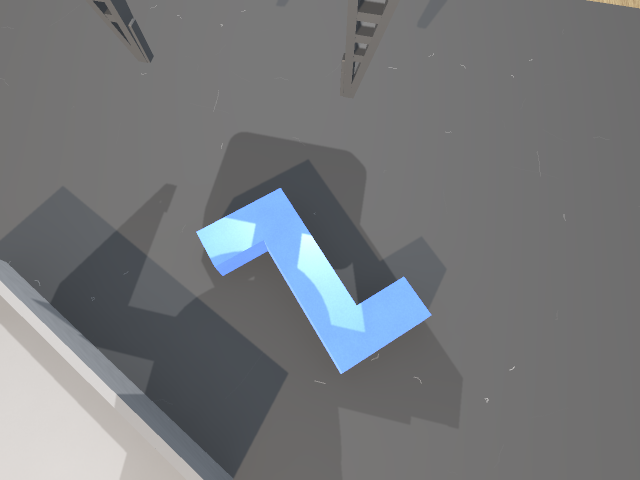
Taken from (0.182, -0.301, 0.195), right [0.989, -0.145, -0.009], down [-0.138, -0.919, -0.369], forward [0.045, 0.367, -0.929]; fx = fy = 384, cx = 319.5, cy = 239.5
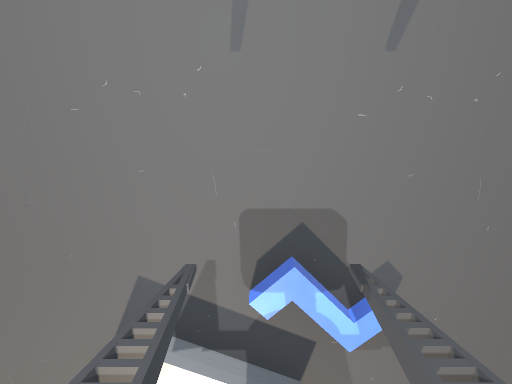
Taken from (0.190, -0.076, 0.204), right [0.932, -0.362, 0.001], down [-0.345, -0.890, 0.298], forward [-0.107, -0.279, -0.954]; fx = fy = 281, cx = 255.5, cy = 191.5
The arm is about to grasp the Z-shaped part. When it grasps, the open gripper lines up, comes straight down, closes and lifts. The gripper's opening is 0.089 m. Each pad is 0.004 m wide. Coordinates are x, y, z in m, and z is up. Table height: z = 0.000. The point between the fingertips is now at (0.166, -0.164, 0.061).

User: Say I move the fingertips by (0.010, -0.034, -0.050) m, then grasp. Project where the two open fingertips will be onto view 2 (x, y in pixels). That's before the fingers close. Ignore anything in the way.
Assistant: (239, 263) and (352, 263)

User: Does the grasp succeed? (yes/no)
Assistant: no
